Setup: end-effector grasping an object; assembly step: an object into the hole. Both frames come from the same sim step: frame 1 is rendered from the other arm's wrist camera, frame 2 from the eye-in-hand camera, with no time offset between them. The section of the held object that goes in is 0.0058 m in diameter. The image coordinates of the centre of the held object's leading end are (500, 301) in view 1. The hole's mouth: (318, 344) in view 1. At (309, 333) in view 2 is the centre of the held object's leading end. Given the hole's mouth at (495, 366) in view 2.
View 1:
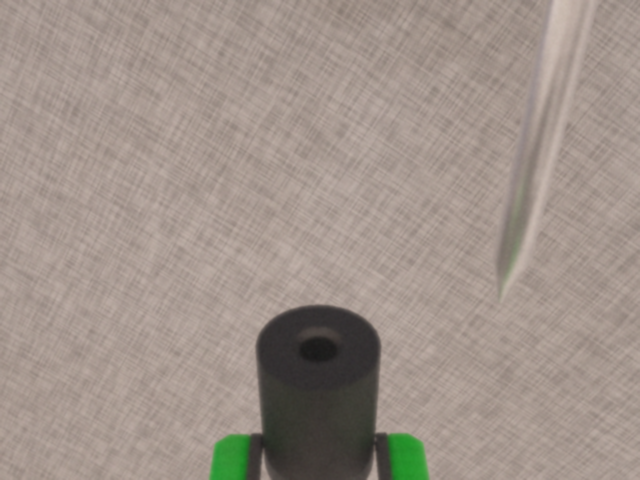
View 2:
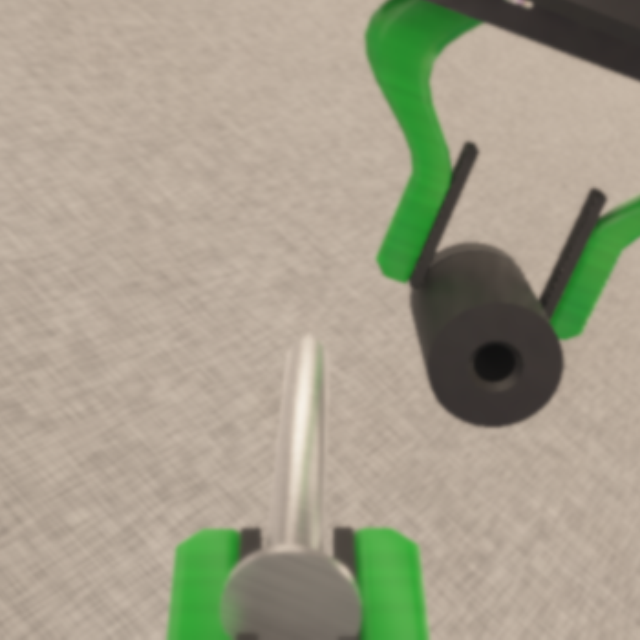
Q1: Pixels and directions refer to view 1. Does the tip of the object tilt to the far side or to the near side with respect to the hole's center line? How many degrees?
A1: 1° to the near side
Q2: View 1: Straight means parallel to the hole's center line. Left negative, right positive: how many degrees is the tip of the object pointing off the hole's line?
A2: -2°
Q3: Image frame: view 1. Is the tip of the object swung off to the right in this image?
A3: No.
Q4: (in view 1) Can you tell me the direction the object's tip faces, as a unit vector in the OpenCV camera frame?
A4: [-0.04, 0.84, 0.54]
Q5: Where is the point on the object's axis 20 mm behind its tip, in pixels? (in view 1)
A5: (527, 190)
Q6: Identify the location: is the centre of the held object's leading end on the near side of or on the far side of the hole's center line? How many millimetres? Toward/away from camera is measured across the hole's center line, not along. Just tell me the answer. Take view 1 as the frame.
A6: 7.3 mm to the far side
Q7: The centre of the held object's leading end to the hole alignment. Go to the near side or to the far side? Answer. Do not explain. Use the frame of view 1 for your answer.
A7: Near side
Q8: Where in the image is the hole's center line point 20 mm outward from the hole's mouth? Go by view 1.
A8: (317, 241)
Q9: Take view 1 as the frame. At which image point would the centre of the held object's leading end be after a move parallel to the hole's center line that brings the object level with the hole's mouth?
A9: (493, 335)
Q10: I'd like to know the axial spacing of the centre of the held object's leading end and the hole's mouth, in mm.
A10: 7.2
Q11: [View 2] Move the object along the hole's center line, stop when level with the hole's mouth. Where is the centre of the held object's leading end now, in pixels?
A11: (308, 314)
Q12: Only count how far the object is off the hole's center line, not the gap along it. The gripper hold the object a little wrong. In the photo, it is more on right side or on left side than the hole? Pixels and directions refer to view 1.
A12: Right side
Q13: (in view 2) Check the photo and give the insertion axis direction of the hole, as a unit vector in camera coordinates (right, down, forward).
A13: [0.00, -0.29, 0.96]
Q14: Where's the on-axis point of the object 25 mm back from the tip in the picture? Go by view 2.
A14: (303, 416)
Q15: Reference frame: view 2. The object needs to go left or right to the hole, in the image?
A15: Right
